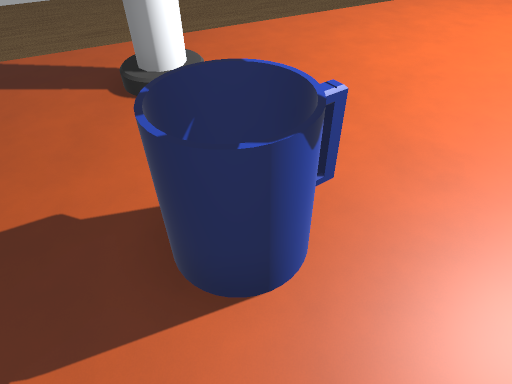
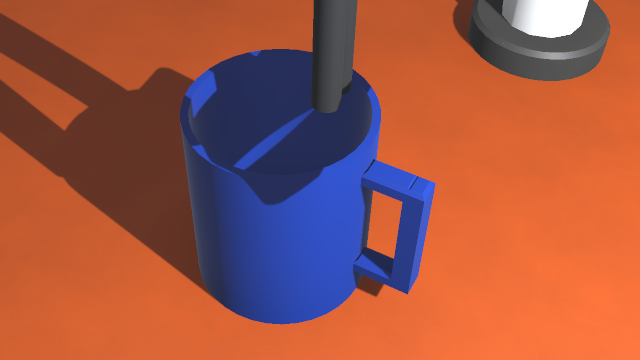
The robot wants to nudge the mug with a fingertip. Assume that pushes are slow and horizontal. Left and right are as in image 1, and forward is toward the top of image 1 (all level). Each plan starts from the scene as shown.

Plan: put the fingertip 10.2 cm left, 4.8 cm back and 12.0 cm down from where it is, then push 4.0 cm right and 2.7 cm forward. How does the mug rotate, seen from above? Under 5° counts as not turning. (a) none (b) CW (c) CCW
c

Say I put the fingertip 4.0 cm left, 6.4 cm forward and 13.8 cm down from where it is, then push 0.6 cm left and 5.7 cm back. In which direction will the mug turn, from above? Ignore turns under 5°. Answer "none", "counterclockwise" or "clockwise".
clockwise

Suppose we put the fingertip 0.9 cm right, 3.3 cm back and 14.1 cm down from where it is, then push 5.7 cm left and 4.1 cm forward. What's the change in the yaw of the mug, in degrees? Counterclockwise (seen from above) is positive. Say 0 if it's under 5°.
0
